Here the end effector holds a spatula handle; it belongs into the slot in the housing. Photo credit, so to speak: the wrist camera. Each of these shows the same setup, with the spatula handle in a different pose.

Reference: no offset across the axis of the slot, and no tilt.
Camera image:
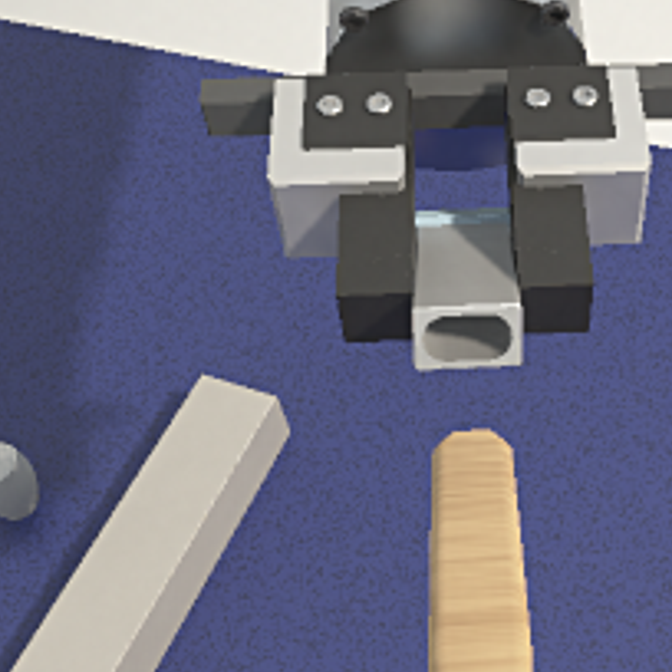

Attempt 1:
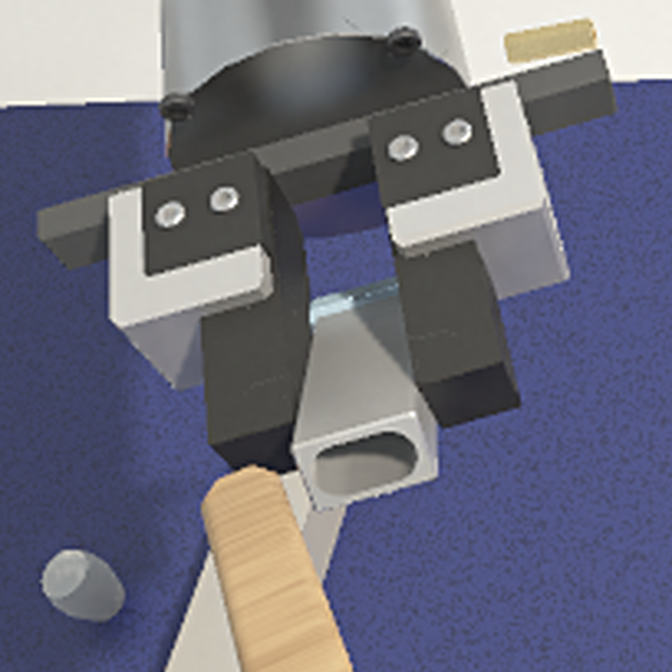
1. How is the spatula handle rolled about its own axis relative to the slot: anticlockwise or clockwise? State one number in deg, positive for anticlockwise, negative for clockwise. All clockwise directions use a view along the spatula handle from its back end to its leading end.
-2

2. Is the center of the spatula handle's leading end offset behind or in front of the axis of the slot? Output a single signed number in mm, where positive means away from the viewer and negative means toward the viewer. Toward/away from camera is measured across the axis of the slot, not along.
3.8

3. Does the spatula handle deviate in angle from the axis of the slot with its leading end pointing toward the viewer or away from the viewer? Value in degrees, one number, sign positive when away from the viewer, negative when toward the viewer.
8
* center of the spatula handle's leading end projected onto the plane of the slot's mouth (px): [238, 474]
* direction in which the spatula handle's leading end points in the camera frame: [-0.35, -0.24, 0.90]

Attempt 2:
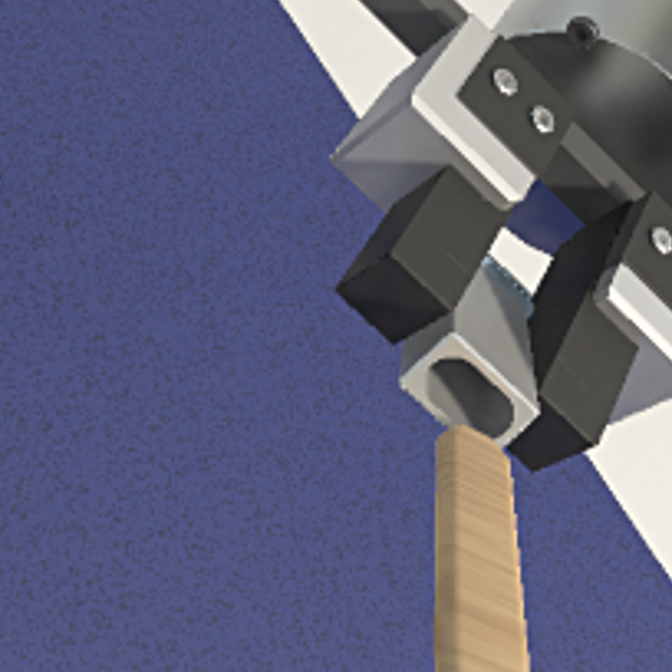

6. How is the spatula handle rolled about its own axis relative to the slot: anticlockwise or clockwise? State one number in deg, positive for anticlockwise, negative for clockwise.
16

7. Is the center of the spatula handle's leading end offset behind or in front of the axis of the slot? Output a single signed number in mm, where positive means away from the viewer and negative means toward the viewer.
3.8

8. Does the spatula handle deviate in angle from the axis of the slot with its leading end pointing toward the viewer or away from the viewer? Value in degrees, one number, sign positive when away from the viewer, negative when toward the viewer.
-2
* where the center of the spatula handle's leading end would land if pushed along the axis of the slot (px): [472, 426]
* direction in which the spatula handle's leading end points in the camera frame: [-0.07, -0.29, 0.95]

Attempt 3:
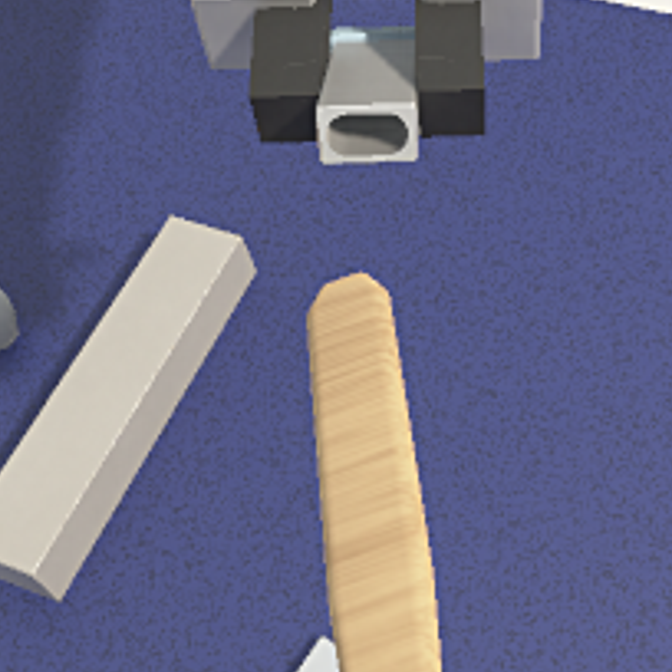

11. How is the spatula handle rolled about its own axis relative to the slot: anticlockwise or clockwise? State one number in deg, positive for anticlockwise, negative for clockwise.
17

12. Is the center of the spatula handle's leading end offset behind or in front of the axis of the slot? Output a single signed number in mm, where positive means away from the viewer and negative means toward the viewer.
-5.6

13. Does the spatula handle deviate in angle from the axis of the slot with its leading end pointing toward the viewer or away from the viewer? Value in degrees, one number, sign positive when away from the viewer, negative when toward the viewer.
-12
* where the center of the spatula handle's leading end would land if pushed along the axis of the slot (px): [371, 102]
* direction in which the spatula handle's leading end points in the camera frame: [-0.20, -0.57, 0.80]

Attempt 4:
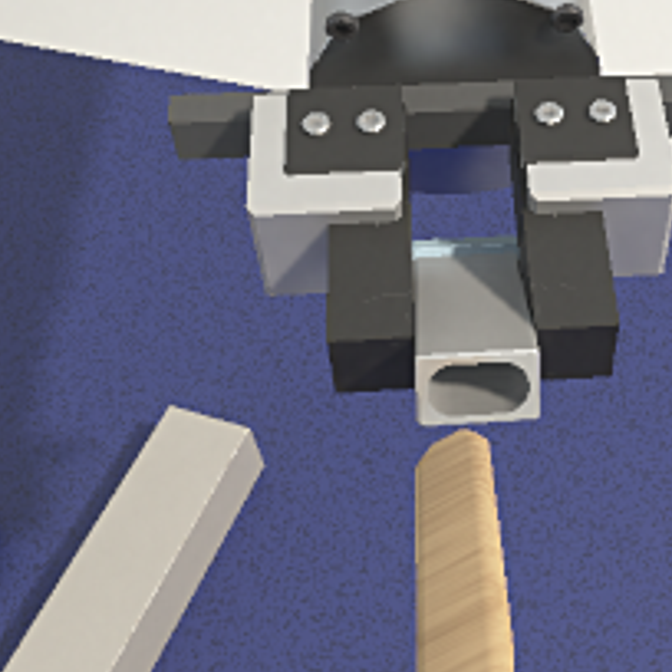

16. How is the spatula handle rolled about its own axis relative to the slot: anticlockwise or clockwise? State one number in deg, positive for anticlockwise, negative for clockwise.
26

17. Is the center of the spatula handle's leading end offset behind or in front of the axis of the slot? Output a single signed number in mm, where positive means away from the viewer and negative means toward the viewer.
4.1

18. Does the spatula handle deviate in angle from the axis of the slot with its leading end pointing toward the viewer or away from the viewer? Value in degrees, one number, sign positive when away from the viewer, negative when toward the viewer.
0
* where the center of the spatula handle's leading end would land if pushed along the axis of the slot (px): [449, 420]
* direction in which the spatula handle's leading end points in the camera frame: [-0.10, -0.28, 0.96]

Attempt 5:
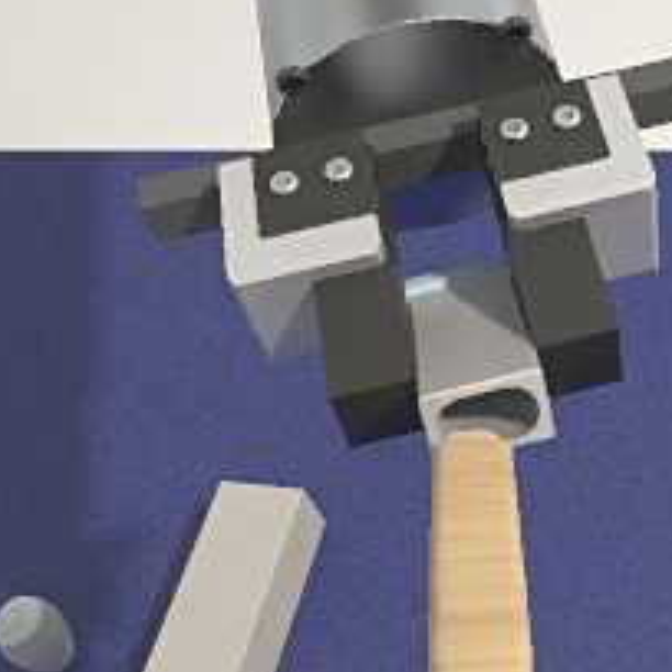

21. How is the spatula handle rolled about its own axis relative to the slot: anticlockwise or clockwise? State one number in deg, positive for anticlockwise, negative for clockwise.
-11

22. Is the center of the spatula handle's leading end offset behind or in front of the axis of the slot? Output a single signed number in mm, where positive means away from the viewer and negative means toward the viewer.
1.0

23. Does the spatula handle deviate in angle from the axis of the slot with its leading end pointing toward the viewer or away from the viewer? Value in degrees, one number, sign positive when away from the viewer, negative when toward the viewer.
-1
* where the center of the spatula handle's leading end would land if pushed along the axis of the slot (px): [470, 429]
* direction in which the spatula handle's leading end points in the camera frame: [-0.07, -0.29, 0.95]

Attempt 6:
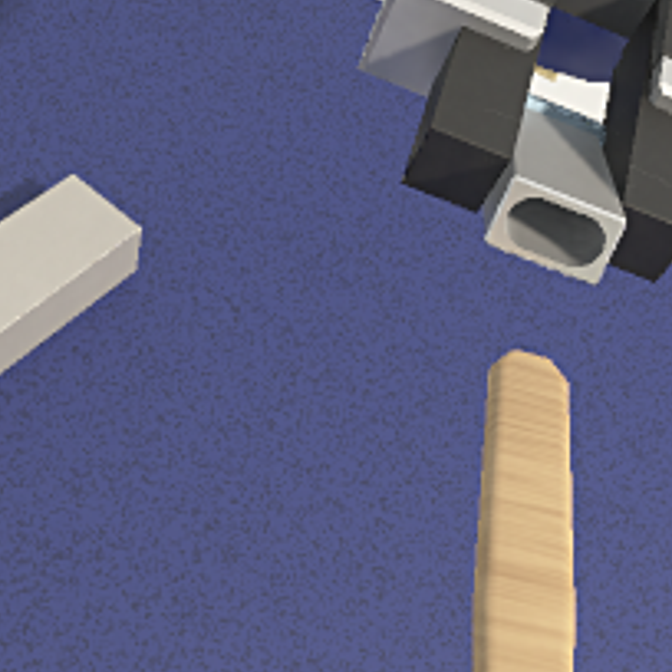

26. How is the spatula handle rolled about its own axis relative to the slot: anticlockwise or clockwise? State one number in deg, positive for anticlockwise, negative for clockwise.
7

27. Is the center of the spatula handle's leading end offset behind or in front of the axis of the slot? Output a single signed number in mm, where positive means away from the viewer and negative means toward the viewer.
11.6

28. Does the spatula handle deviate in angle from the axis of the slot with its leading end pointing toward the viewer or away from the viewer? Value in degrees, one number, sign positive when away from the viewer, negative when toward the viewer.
-7
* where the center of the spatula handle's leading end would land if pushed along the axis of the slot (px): [524, 319]
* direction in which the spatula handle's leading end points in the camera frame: [0.01, -0.43, 0.90]

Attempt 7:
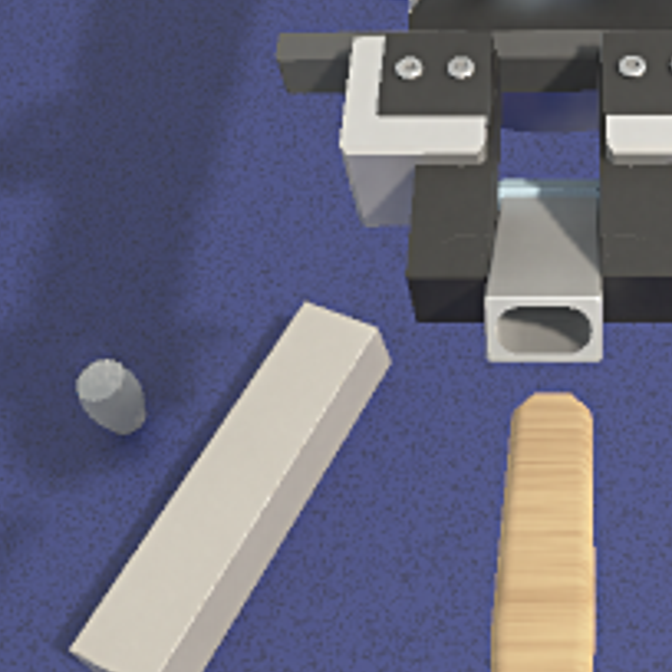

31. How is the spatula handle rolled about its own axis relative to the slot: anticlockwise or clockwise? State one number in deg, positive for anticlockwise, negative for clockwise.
0

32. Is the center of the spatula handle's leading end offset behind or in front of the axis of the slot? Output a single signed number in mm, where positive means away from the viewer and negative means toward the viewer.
0.4

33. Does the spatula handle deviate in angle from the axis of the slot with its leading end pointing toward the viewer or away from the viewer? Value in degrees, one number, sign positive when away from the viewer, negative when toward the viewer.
0
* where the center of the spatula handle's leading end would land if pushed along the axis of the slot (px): [555, 333]
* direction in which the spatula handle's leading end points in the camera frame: [0.03, -0.36, 0.93]
